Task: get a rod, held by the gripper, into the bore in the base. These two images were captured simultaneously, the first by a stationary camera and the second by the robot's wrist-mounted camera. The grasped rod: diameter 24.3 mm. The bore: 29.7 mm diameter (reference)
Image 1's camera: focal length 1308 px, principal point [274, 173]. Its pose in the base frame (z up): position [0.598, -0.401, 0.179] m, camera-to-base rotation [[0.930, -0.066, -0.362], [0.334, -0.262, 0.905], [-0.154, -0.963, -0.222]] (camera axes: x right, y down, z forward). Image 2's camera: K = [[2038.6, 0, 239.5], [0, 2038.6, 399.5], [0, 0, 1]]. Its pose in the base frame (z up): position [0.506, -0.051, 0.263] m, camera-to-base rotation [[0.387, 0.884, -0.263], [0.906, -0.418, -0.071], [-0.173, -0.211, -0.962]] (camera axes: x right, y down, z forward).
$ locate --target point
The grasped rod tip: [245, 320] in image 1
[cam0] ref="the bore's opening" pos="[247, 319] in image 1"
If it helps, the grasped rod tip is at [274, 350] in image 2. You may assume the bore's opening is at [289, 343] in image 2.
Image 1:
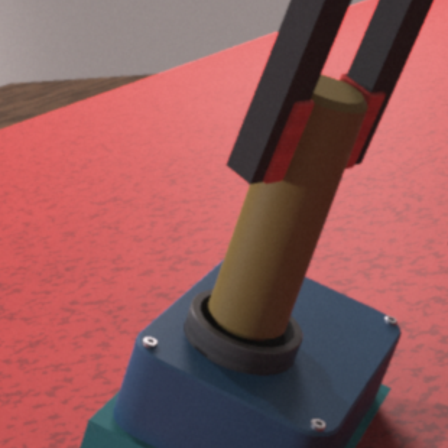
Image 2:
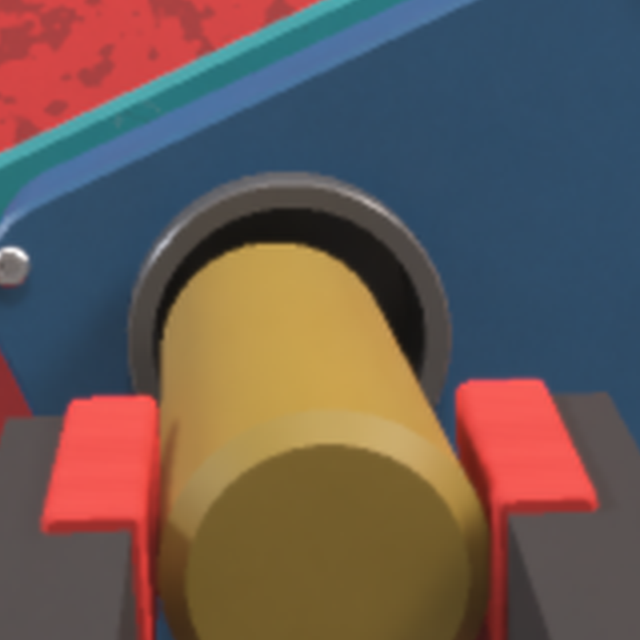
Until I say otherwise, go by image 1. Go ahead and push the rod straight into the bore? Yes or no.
Yes. It's lined up and straight, so push it straight in.
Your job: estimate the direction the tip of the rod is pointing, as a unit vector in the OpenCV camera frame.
[-0.31, 0.88, 0.37]
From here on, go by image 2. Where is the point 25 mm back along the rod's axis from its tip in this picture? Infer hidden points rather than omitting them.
[286, 405]
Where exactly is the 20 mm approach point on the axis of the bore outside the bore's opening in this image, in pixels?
[301, 385]
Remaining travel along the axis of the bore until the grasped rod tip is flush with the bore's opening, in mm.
0.2 mm
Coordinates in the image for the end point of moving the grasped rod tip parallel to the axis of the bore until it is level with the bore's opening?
[273, 350]
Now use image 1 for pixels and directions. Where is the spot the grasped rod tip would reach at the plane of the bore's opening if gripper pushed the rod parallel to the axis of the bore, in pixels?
[245, 321]
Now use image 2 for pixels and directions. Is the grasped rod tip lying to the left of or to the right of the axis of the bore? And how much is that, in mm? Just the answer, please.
Left, 1.7 mm
